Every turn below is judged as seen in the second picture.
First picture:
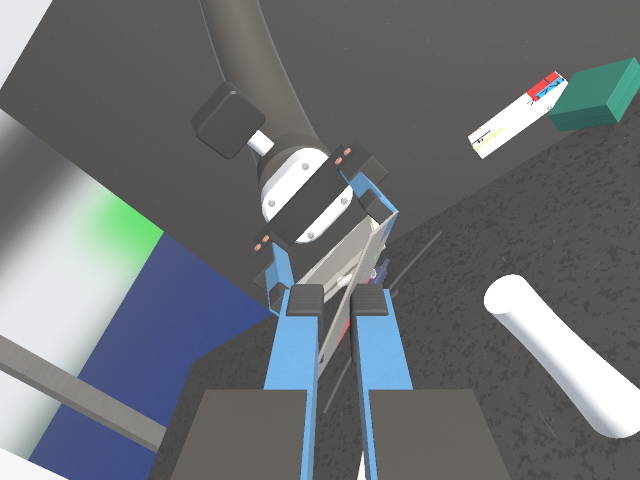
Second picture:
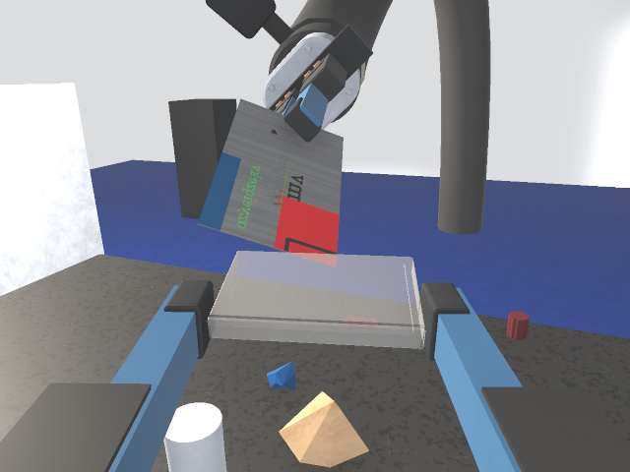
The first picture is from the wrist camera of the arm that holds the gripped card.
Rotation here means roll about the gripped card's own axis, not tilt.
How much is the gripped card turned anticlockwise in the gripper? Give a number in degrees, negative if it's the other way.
23.0
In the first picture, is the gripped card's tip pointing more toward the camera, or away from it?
away
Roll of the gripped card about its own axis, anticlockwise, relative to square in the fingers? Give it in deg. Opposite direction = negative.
23.0
